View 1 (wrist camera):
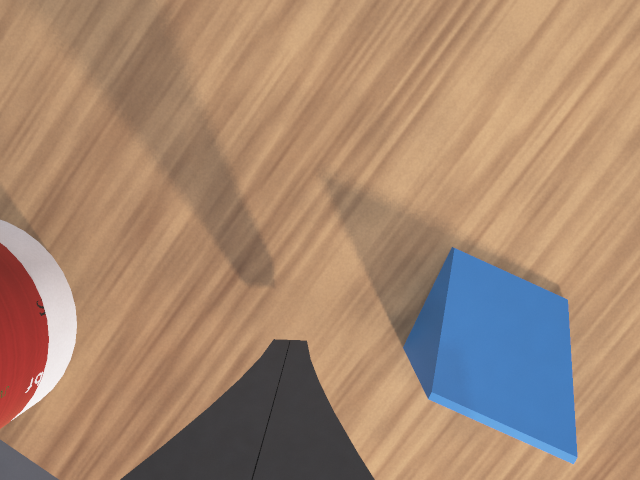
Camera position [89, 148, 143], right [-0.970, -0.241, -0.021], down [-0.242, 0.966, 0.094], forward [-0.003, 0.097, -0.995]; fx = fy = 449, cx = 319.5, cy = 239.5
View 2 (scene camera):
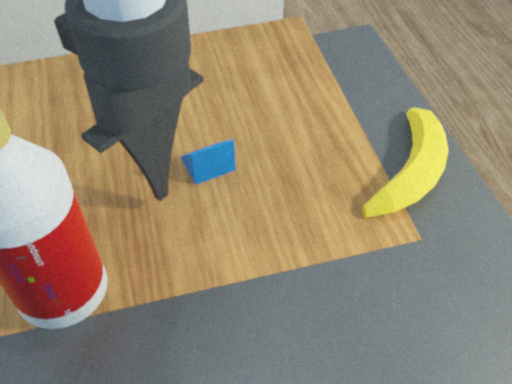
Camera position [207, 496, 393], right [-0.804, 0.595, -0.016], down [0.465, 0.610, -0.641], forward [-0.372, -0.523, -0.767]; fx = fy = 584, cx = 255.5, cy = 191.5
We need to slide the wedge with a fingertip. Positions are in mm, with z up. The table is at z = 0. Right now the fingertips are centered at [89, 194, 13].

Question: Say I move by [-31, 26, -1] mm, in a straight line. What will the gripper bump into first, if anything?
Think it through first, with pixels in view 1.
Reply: Path of the gripper's tip: [290, 347] to [367, 452]
Height above the table: 13 mm to 12 mm
Nothing is in the way.
Answer: Nothing

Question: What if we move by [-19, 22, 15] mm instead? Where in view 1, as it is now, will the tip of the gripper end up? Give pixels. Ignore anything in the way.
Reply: [333, 459]

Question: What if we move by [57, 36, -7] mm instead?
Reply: [94, 402]

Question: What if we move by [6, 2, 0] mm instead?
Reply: [269, 349]
